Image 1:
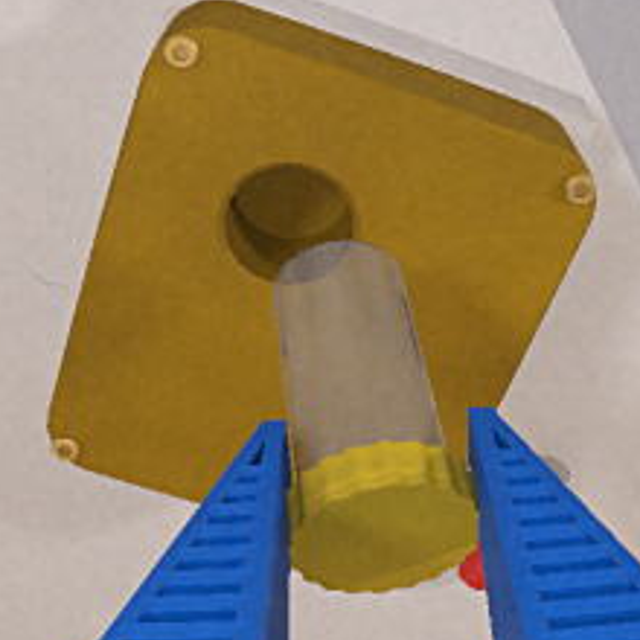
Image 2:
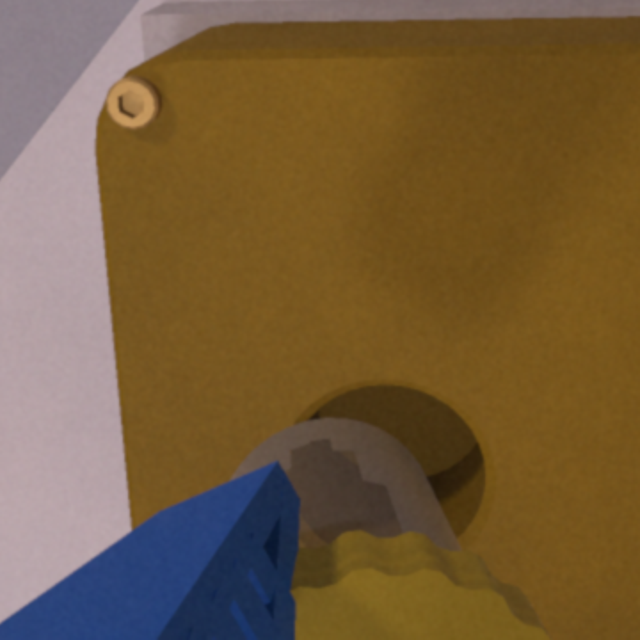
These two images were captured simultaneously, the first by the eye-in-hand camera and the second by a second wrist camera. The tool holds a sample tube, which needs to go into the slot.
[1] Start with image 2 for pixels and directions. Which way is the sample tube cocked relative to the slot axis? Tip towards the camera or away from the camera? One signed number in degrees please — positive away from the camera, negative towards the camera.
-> +16
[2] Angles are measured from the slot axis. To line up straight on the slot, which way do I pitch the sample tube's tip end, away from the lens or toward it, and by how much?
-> Toward the lens, 16°
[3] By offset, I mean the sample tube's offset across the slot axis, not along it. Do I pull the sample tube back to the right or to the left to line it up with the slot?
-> right
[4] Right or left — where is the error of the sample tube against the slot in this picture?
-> Left
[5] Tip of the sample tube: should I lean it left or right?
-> Right.
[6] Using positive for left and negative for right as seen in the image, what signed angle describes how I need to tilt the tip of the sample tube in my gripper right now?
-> -9°
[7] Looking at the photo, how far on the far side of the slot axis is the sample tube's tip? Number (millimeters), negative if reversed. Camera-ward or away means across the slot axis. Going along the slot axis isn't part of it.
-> -7.2
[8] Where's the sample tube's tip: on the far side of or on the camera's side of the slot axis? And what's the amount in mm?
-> Camera's side, 7.2 mm
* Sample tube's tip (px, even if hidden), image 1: (337, 286)
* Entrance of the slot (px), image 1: (288, 229)
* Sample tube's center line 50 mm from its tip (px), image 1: (386, 541)
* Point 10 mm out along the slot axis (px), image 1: (286, 253)
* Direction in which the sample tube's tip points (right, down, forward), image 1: [-0.13, -0.69, 0.71]
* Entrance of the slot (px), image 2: (386, 481)
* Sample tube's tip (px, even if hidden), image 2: (326, 523)
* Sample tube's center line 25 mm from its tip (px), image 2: (345, 624)
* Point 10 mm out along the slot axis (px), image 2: (376, 526)
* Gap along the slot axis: 22.9 mm
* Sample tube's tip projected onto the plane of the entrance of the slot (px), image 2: (357, 418)
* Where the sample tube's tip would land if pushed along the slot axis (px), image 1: (336, 229)
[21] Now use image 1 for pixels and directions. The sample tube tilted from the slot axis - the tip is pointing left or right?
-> Left
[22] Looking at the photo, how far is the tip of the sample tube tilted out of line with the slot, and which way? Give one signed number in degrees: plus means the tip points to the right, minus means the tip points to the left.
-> -8°
